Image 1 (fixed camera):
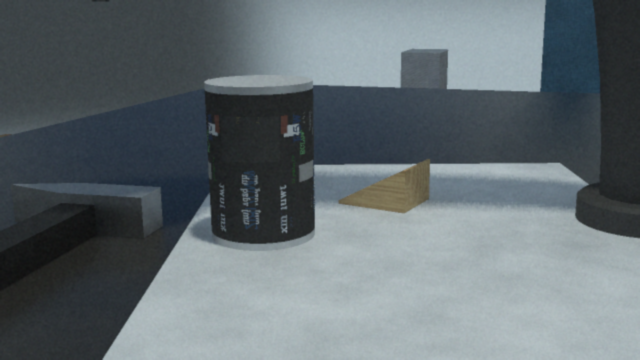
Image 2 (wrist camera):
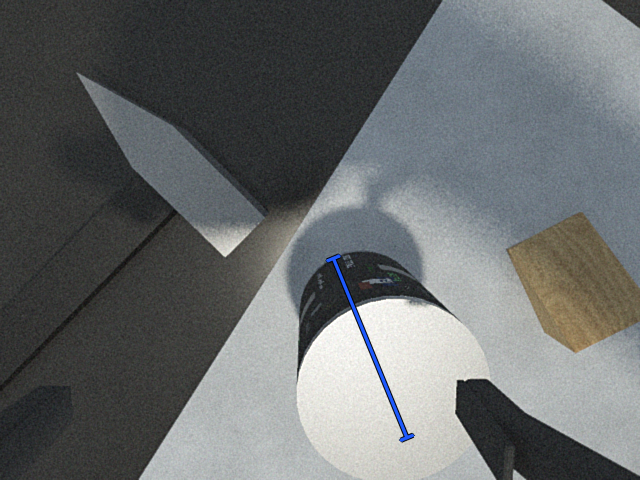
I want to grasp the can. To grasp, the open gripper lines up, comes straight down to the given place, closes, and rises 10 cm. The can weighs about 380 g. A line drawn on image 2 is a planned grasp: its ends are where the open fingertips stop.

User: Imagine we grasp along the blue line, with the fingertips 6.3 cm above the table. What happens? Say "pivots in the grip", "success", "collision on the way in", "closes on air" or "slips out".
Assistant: success
